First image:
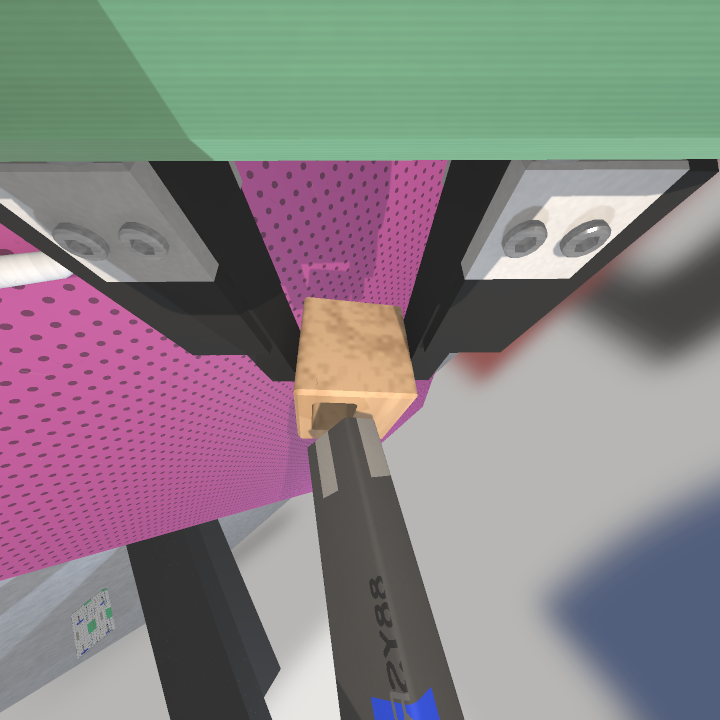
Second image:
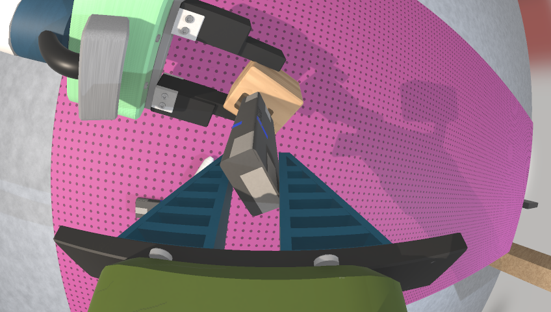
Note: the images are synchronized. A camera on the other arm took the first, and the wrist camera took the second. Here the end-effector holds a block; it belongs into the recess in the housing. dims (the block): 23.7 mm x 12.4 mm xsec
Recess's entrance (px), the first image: x=332, y=418
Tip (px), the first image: x=339, y=434
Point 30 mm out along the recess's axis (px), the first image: x=330, y=526
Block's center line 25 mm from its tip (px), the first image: x=357, y=522
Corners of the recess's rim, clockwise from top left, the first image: x=312, y=402, x=358, y=403, x=347, y=430, x=311, y=429
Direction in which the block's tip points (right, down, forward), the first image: [-0.24, -0.78, 0.58]
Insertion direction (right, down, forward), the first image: [-0.04, -0.83, 0.55]
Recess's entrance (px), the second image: x=253, y=109
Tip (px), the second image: x=258, y=111
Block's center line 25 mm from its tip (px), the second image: x=257, y=123
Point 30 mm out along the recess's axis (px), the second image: x=249, y=133
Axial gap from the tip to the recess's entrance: 5.0 mm
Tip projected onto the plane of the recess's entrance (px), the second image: x=258, y=107
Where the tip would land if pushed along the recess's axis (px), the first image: x=339, y=420
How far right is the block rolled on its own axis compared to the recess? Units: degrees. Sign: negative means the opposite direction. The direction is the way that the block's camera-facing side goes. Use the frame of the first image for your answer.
29
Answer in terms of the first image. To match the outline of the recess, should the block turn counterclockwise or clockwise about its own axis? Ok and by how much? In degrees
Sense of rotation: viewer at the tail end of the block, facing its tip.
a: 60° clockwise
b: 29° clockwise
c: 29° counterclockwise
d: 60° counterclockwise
c
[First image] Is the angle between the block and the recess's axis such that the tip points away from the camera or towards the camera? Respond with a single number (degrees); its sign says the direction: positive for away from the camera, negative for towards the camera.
4
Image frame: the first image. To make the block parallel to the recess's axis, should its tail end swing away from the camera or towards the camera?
Away
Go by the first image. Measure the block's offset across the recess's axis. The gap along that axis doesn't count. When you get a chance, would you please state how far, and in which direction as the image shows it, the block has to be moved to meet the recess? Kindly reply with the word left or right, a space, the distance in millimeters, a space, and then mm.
left 2.5 mm
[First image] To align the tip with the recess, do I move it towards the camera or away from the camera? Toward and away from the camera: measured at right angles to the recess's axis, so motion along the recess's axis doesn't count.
Towards
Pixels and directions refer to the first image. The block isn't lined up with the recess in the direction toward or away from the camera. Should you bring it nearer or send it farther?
Nearer
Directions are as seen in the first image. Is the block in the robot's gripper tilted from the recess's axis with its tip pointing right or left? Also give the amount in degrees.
11° left
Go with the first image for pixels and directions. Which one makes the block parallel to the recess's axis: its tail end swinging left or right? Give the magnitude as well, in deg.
11° left
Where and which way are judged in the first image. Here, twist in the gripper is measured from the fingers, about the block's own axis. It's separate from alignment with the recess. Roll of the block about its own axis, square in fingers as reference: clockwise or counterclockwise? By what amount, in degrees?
24° counterclockwise
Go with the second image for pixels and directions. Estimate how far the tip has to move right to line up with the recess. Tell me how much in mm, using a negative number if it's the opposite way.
-2.9
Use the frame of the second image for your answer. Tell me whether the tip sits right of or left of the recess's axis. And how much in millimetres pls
2.9 mm right
